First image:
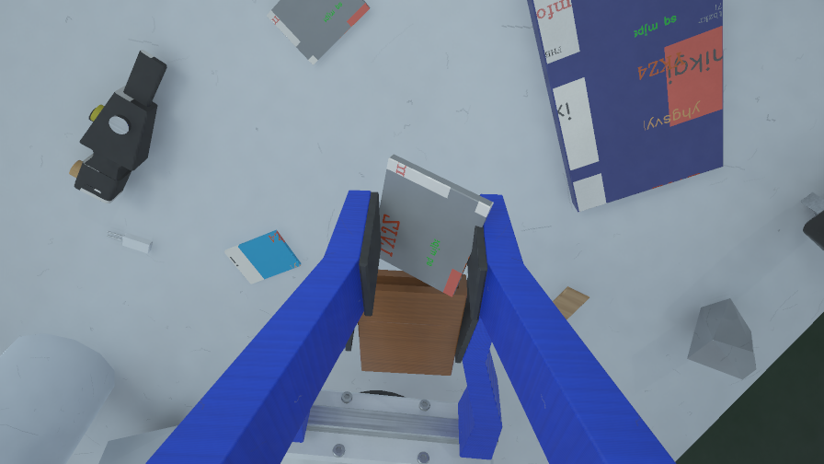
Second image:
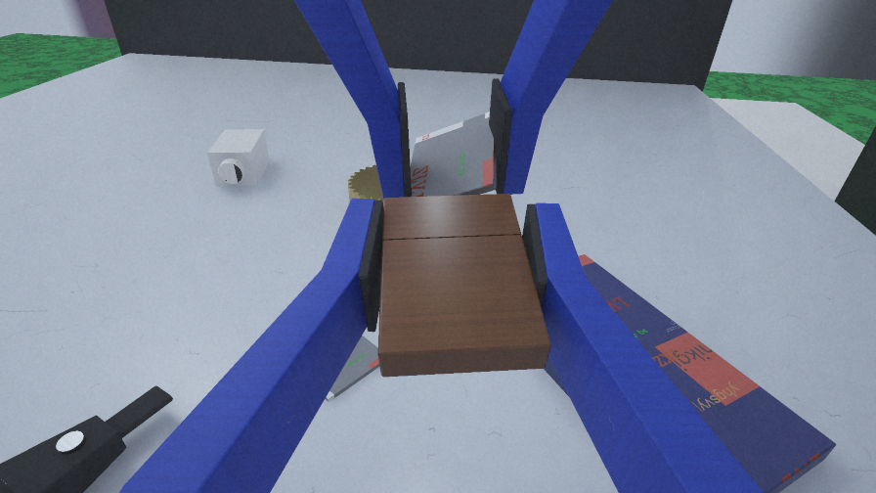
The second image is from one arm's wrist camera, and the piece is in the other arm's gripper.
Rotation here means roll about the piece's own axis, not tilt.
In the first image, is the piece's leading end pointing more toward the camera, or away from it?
Away
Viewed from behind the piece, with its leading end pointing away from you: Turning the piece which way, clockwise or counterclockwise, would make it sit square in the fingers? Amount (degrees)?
Counterclockwise, 25.4°
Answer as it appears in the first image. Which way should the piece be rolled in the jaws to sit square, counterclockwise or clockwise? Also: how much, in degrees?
Counterclockwise, 25.4°
